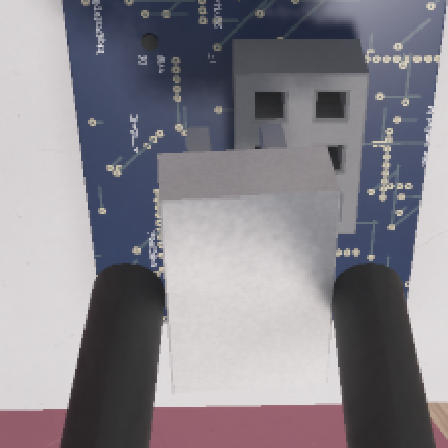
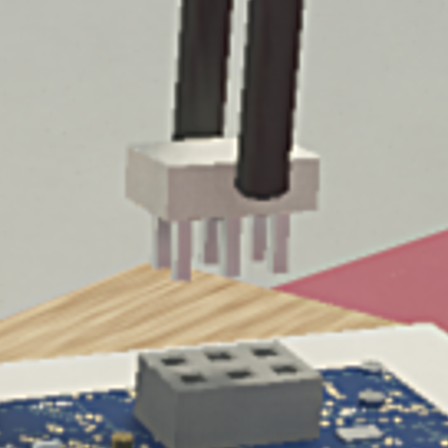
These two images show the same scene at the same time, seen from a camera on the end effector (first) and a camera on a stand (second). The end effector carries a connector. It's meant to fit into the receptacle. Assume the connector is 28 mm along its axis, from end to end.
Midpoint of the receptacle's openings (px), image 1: (298,159)
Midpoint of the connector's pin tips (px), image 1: (234,196)
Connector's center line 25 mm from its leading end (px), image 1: (248,287)
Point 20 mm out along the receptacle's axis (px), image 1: (305,216)
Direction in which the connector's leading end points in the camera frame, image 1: [-0.11, -0.61, 0.79]
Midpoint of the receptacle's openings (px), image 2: (229,363)
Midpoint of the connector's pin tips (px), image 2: (218,269)
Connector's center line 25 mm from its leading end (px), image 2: (221,163)
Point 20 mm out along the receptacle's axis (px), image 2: (234,285)
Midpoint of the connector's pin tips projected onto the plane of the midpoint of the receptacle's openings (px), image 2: (211,387)
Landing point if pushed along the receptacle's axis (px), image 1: (233,114)

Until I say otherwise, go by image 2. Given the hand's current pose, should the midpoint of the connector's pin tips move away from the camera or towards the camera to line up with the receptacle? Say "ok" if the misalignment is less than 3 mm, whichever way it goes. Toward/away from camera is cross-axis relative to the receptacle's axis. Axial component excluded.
Away

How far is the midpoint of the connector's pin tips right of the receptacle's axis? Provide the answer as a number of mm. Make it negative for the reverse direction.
-4

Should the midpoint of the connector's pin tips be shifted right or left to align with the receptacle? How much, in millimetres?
Right, 4 mm

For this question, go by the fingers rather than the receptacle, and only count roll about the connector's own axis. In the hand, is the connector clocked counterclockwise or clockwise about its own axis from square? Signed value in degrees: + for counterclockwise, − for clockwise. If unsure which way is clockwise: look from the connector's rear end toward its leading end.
0

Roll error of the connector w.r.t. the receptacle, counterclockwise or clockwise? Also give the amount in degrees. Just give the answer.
0°

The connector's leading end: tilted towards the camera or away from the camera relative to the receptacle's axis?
Towards

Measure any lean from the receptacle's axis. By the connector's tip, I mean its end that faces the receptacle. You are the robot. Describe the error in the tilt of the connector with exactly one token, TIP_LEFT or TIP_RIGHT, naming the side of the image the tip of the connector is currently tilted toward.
TIP_RIGHT

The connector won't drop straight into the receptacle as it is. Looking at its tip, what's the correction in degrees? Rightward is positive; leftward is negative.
-2°
